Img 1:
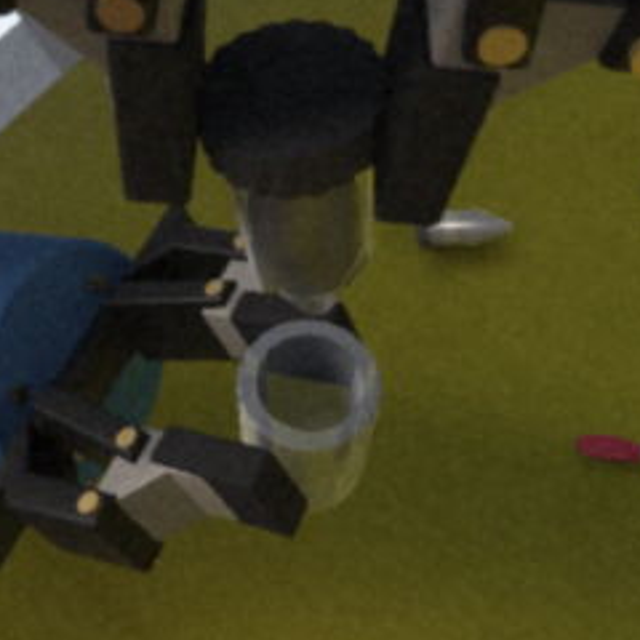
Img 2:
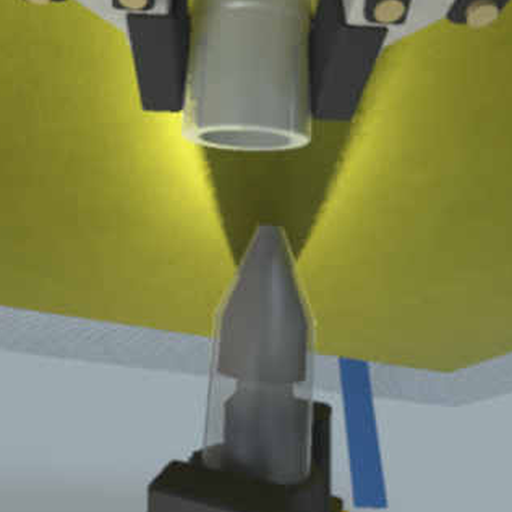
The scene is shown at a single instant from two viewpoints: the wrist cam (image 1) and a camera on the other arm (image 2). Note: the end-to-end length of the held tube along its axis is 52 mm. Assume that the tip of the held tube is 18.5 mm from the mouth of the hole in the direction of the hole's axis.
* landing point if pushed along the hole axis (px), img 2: [273, 139]
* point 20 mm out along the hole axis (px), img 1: [313, 330]
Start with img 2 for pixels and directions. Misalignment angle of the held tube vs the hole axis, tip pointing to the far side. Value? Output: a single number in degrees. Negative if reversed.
6
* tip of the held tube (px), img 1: [316, 303]
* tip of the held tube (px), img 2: [270, 226]
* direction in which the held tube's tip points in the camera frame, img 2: [0.08, -0.97, 0.24]
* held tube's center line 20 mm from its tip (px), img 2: [264, 327]
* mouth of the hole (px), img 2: [245, 139]
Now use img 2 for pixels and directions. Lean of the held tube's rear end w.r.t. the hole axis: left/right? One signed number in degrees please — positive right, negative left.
-2
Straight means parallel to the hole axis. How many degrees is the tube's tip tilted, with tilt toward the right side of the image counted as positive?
2°
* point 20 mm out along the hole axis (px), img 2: [241, 232]
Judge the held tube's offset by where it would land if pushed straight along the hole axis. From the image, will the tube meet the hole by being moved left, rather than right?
Yes
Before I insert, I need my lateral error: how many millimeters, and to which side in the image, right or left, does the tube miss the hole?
6.1 mm, right
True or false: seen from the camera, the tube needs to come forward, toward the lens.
False
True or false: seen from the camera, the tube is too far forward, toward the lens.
True
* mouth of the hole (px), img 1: [309, 381]
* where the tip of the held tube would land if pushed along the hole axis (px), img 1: [312, 352]
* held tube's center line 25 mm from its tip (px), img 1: [305, 216]
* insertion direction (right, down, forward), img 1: [0.03, 0.54, 0.84]
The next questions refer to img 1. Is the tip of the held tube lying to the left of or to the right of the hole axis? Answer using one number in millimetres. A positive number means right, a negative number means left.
0.0
